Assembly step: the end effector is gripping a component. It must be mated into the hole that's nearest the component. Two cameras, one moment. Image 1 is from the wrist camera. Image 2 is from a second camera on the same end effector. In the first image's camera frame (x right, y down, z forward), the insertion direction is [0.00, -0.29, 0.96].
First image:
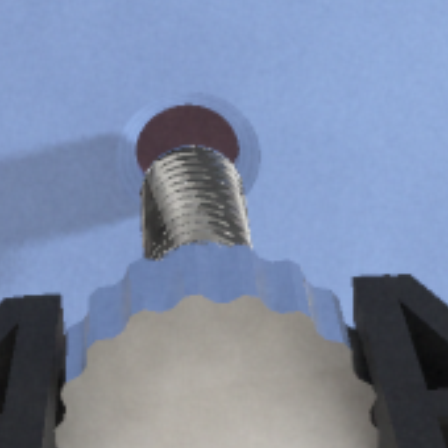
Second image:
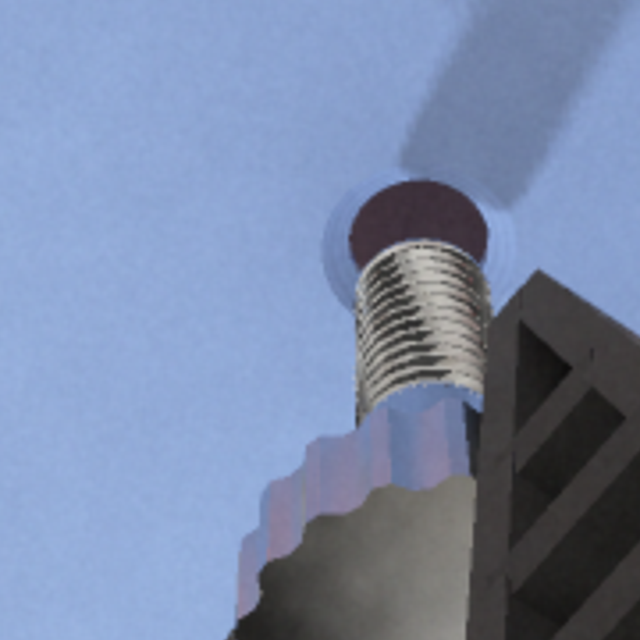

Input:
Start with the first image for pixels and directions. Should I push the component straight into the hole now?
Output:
Yes. It's lined up and straight, so guide it straight in.
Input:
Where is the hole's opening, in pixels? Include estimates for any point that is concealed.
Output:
(187, 158)
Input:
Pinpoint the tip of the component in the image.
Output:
(191, 190)
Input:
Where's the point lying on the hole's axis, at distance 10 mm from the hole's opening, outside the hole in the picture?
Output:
(193, 205)
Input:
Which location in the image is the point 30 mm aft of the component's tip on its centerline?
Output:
(209, 366)
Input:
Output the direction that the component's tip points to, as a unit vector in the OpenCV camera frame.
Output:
[0.00, -0.29, 0.96]
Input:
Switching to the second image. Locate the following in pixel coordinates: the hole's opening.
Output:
(419, 251)
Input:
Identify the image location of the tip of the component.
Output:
(422, 297)
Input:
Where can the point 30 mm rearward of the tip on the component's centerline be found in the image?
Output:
(443, 557)
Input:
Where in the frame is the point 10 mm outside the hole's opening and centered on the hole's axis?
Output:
(424, 322)
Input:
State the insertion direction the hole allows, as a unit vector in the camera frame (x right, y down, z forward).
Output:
[0.02, -0.35, 0.94]
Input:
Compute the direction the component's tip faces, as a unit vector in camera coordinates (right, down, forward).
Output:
[0.01, -0.34, 0.94]
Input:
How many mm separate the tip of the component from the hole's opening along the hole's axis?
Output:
6.6 mm
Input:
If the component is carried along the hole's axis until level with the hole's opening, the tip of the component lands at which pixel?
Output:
(419, 251)
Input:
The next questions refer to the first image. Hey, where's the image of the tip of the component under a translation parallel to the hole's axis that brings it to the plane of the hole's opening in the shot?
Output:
(188, 159)
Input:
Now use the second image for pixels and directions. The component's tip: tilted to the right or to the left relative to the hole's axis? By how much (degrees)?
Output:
0°
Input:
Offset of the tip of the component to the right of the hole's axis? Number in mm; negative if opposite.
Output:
-0.1
